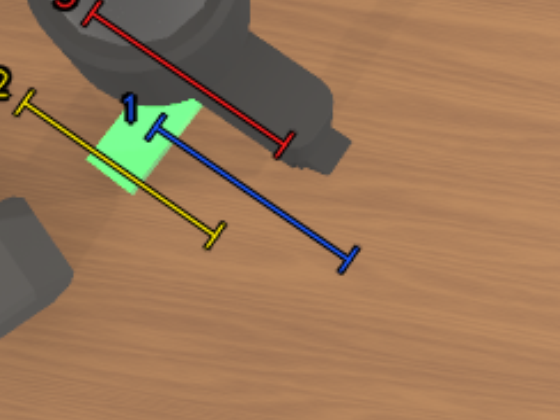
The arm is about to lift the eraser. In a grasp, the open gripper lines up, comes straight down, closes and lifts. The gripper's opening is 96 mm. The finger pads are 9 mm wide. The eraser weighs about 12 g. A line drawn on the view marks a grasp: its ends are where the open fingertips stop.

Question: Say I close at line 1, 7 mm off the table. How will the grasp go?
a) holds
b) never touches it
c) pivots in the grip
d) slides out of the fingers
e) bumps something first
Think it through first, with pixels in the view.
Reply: Open fingertips: (155, 127) and (348, 259)
Way in: a finger hits the eraser at (131, 123).
Answer: e
